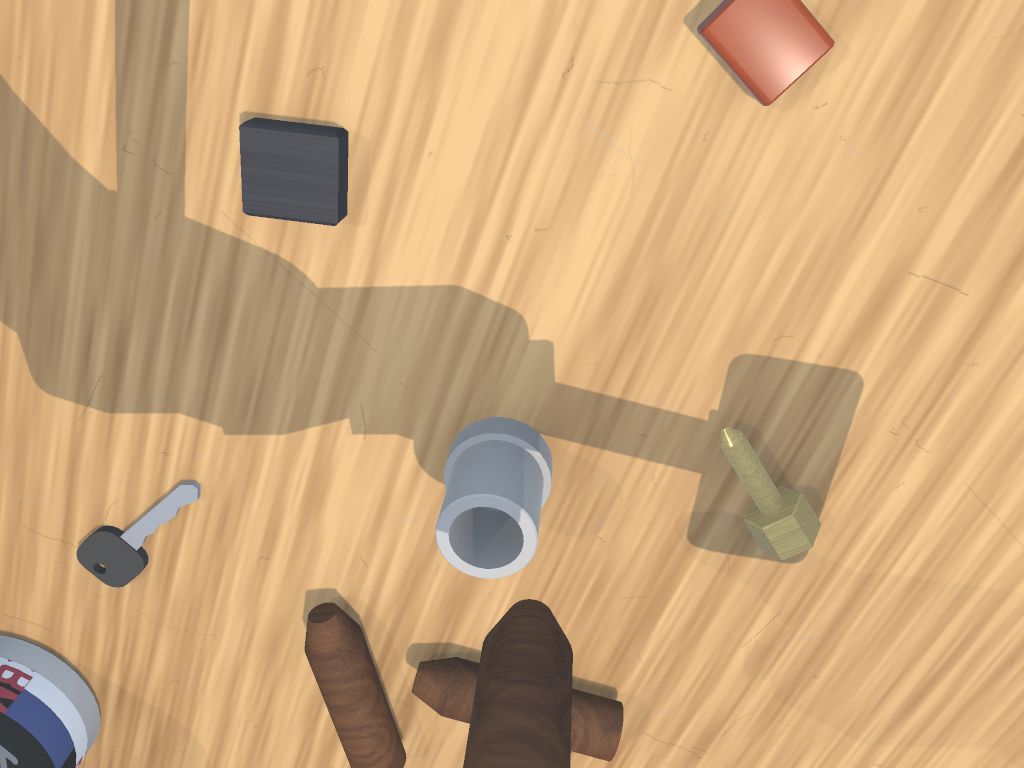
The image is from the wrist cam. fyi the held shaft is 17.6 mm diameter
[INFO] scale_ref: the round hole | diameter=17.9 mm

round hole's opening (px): (486, 538)
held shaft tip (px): (530, 616)
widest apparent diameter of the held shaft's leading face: 44 px
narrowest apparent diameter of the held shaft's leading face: 34 px
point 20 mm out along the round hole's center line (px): (475, 593)
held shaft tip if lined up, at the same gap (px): (469, 623)
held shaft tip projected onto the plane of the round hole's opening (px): (538, 531)
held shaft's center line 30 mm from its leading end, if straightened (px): (518, 736)
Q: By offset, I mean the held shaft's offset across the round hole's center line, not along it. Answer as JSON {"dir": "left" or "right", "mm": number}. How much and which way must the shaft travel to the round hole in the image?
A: {"dir": "left", "mm": 12.1}
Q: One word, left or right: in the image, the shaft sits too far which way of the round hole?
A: right
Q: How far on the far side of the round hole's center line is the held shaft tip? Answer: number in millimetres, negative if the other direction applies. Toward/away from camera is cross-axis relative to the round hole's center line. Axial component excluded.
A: -4.1
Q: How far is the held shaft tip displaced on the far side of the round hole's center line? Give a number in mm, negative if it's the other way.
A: -4.1
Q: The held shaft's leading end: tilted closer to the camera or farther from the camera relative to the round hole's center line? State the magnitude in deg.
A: 0 degrees
